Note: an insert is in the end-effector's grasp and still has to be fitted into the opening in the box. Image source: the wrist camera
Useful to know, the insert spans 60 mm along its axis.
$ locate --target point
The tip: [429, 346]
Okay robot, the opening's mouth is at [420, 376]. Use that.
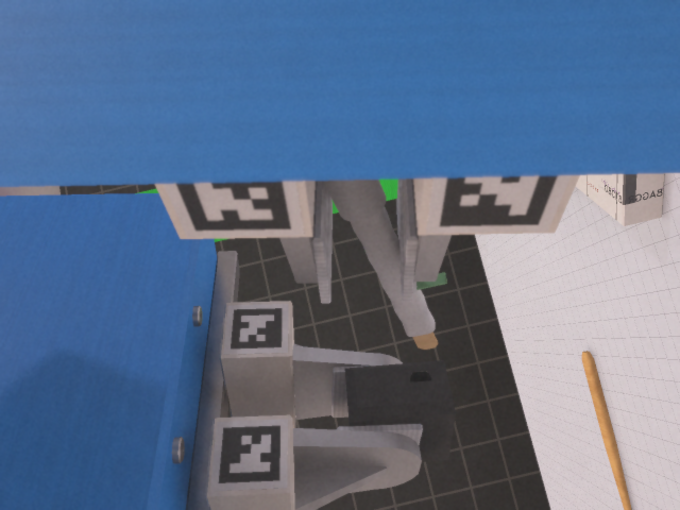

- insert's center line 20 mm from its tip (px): [403, 291]
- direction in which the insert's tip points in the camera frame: [0.36, 0.64, 0.68]
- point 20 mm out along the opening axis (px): [424, 321]
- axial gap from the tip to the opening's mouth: 11 mm
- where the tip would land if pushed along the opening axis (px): [427, 375]

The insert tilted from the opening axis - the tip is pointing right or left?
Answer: right

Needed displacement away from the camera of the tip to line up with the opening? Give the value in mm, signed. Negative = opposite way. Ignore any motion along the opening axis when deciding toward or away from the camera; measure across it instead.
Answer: 0

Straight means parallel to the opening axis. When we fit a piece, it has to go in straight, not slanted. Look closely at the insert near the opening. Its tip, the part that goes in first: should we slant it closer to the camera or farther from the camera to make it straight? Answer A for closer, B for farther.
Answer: A

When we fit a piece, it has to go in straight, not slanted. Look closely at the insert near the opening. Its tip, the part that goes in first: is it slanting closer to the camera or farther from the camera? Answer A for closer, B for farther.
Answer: B
